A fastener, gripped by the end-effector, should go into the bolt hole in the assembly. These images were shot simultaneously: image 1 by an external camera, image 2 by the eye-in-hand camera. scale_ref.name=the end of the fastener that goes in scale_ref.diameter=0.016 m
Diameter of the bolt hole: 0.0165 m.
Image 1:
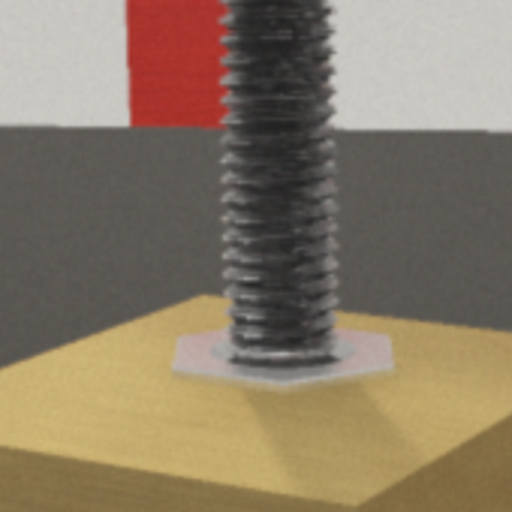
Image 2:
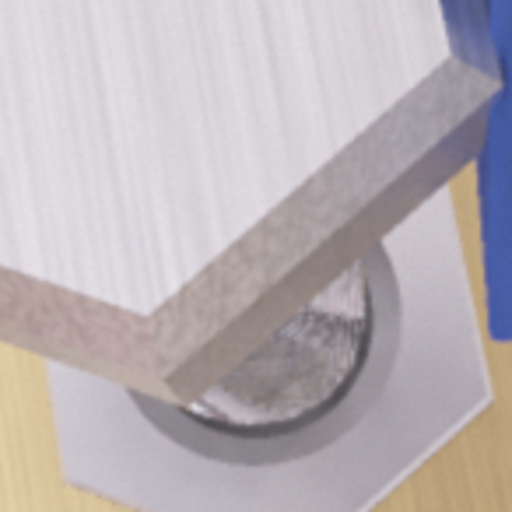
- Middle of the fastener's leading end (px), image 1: (281, 348)
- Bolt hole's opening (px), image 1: (283, 349)
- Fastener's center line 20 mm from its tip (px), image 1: (280, 203)
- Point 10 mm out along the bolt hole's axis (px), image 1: (282, 278)
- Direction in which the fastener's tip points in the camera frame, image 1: [0.01, 0.92, 0.38]
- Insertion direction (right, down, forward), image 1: [0.01, 0.93, 0.38]
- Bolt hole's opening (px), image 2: (254, 315)
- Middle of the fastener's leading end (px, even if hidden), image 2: (252, 311)
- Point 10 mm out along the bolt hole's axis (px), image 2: (245, 295)
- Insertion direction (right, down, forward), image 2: [0.06, 0.29, 0.96]
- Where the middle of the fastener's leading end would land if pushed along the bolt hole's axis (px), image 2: (253, 311)
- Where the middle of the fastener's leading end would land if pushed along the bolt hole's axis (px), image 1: (281, 349)
